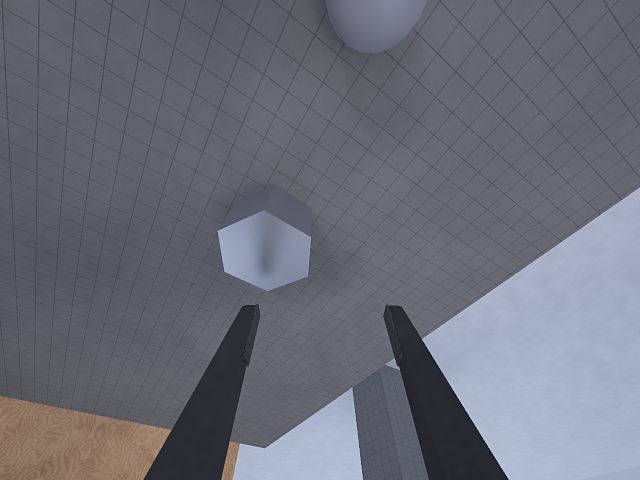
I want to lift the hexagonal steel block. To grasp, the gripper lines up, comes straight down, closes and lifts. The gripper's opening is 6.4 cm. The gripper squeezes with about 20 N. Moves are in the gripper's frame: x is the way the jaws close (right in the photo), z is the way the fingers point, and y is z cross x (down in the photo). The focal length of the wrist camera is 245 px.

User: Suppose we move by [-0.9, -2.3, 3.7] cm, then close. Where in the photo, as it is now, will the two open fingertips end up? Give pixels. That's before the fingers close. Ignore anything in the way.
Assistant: [251, 232] and [361, 234]

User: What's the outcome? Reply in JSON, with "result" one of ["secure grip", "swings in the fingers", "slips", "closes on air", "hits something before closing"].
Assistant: {"result": "hits something before closing"}
